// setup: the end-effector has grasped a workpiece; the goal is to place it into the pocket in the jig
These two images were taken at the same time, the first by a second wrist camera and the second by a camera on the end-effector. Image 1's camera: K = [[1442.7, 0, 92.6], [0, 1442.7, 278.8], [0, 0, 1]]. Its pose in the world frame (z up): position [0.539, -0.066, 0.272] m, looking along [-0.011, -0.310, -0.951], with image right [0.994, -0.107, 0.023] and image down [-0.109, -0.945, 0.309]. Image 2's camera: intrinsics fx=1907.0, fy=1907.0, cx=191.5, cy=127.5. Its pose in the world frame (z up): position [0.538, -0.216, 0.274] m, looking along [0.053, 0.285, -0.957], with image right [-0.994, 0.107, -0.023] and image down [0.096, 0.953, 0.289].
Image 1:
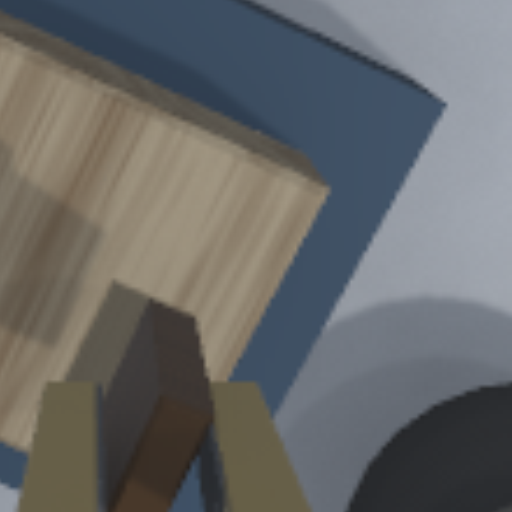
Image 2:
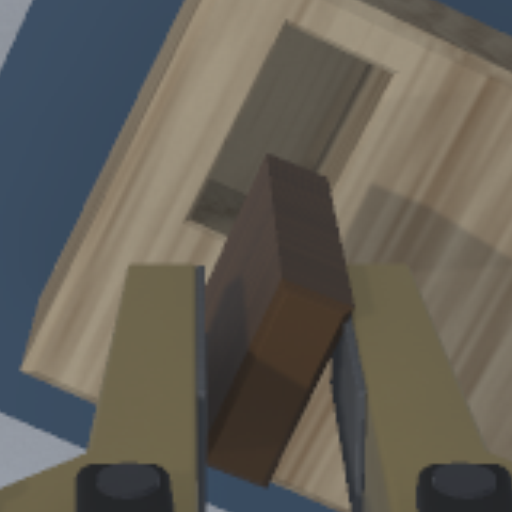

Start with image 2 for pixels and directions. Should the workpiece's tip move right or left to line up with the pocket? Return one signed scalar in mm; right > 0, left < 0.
+4
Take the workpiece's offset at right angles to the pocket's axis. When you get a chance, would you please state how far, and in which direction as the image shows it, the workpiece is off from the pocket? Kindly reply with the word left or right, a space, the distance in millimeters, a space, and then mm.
left 4 mm
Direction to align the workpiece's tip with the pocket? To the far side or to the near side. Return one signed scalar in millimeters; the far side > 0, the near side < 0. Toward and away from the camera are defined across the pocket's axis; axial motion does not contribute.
-6
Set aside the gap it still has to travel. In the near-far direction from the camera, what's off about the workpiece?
It's too far from the camera.
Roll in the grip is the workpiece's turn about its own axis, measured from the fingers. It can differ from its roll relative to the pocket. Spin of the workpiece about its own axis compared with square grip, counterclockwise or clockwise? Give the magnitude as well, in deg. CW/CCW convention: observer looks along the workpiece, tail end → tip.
23° clockwise
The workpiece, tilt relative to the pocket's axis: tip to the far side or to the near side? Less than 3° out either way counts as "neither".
neither
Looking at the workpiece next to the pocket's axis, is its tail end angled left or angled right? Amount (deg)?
1° right
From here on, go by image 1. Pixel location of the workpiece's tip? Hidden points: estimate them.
(144, 365)
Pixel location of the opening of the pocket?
(115, 372)
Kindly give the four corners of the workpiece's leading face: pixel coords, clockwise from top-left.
(152, 304), (187, 318), (136, 425), (102, 411)
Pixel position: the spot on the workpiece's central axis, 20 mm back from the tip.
(149, 419)
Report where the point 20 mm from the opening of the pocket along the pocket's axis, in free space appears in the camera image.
(121, 424)
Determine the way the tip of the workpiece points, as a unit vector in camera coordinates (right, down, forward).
[0.00, -0.30, 0.95]
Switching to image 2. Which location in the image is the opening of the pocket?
(290, 149)
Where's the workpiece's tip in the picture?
(260, 241)
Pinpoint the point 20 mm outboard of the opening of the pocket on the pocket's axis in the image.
(295, 206)
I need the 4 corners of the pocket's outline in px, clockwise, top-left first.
(287, 25), (394, 75), (293, 268), (189, 221)
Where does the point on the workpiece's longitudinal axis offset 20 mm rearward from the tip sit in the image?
(267, 312)
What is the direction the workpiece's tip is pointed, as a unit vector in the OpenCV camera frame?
[0.00, -0.30, 0.95]
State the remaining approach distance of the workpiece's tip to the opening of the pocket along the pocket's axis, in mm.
13 mm
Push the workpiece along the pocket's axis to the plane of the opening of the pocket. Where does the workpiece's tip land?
(258, 201)
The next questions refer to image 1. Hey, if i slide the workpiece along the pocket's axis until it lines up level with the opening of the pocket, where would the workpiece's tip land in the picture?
(139, 333)
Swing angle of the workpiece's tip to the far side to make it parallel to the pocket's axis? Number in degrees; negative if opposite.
-1
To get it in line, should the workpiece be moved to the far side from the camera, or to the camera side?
To the far side from the camera, 6 mm.
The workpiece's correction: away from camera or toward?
Away from the camera.
